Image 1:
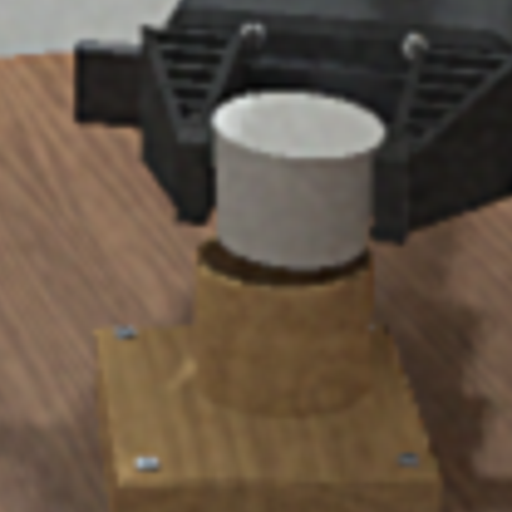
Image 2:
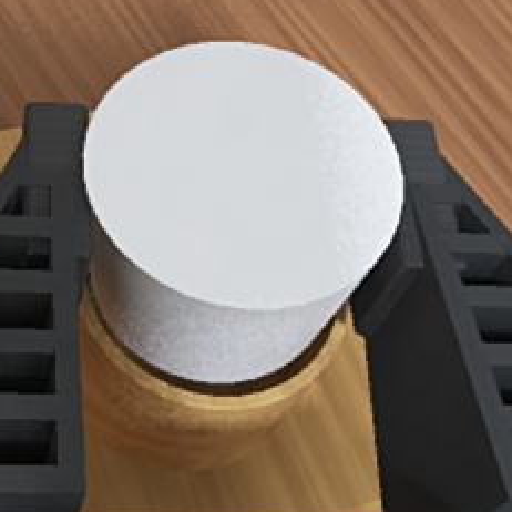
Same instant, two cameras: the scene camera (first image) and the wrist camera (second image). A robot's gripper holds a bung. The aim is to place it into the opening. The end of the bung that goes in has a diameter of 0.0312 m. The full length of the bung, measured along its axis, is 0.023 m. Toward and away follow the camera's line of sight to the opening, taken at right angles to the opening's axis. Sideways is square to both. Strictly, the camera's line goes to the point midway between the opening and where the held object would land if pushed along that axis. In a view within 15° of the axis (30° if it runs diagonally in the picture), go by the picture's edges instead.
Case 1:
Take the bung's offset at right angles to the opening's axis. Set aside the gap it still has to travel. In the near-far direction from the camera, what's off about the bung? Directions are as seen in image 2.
It's too near the camera.
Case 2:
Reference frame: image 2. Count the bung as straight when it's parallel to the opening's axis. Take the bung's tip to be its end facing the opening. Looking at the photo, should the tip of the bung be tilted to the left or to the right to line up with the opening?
To the left.
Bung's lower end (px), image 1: (291, 236)
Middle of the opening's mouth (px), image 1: (283, 255)
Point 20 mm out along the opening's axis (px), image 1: (284, 157)
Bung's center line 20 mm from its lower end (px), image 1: (297, 139)
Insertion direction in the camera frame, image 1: [0.00, 0.99, 0.13]
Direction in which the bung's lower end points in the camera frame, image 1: [-0.05, 0.98, 0.17]
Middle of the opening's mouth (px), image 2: (212, 274)
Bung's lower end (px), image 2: (210, 269)
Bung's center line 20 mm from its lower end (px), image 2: (237, 180)
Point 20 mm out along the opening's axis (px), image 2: (251, 193)
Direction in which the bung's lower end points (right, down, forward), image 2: [-0.04, 0.53, 0.85]
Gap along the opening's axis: 0.004 m
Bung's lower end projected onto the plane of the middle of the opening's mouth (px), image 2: (203, 282)
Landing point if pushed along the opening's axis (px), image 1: (291, 254)
